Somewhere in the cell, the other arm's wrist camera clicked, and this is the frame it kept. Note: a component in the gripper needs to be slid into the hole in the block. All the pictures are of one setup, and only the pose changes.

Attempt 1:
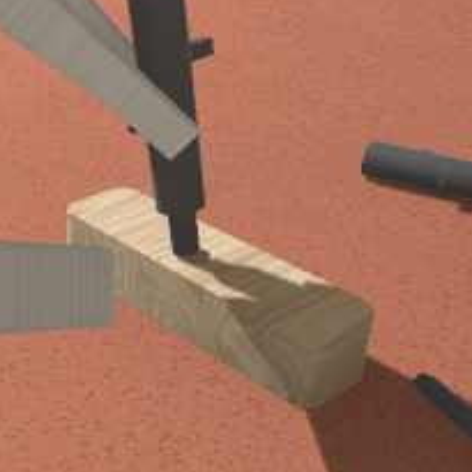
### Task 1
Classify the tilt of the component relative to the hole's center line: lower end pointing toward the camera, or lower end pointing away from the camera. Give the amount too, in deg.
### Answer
2° toward

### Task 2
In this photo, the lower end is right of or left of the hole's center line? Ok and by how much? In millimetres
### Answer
3.3 mm left

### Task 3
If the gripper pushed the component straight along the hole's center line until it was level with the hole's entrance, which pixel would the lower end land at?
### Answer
(185, 255)

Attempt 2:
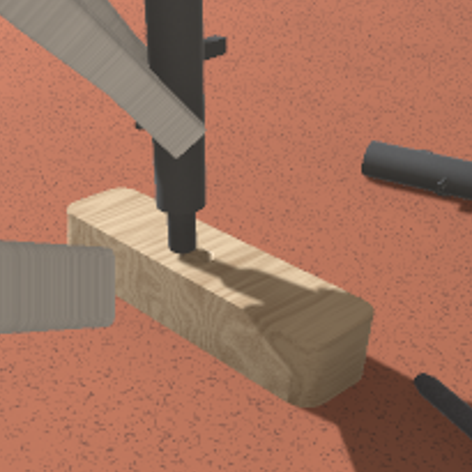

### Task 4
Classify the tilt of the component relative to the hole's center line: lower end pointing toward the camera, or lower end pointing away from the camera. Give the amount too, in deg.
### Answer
1° away

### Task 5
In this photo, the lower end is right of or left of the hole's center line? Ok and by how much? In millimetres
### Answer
4.3 mm left

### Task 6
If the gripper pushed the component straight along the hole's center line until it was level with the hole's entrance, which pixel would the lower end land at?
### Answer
(182, 255)

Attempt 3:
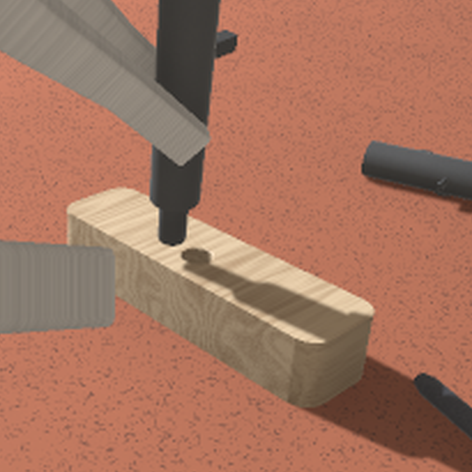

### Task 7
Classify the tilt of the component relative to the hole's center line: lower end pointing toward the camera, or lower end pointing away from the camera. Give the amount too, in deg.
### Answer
10° away

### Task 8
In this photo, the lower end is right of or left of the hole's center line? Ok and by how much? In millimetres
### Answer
7.5 mm left

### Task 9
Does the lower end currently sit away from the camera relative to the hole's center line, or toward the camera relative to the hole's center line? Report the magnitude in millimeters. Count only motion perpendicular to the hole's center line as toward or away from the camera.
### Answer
1.3 mm toward

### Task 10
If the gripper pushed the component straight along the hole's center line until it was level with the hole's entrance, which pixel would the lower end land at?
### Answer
(171, 256)

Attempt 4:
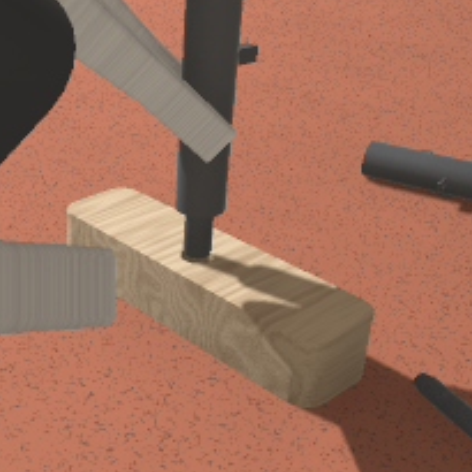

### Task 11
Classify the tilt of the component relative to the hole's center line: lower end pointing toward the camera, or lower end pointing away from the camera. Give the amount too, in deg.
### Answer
2° toward

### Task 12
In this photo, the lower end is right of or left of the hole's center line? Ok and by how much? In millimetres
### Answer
0.2 mm left

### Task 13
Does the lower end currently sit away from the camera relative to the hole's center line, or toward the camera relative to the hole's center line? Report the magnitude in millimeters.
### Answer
0.1 mm toward

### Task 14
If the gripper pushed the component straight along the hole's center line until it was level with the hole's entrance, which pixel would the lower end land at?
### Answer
(196, 255)

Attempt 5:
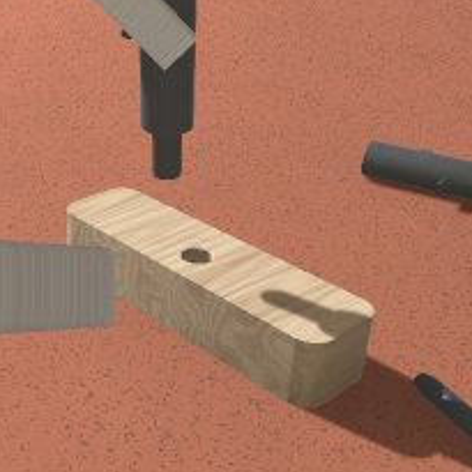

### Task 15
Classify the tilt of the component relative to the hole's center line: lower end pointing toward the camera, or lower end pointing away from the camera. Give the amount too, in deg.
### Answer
2° away

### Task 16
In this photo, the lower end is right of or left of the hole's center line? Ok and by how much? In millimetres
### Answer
9.4 mm left

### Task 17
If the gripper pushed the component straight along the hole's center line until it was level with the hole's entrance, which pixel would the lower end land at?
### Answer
(164, 255)
